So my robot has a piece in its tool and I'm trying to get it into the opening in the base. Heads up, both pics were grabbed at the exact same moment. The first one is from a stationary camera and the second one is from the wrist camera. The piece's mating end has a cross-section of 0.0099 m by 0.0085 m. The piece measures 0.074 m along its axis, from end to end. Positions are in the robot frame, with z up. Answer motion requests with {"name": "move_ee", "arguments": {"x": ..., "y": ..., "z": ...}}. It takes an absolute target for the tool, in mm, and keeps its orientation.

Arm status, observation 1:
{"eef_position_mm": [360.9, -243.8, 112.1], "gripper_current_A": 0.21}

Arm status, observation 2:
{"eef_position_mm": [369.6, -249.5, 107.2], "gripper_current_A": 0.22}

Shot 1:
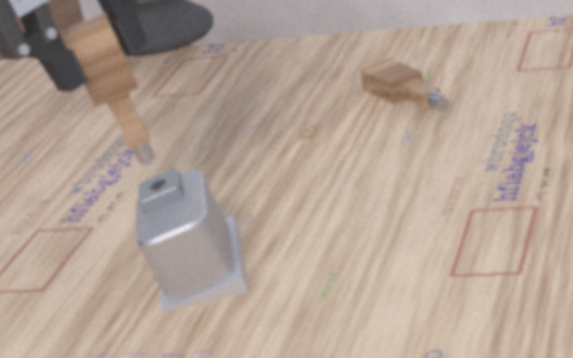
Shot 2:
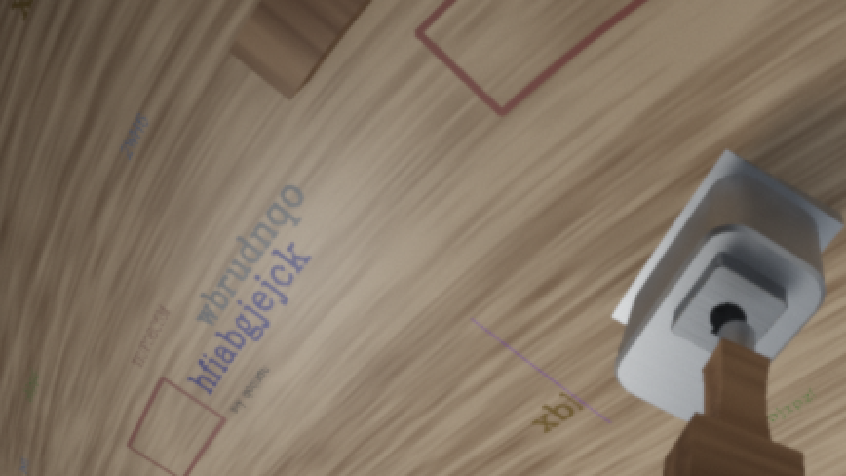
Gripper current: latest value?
0.22 A
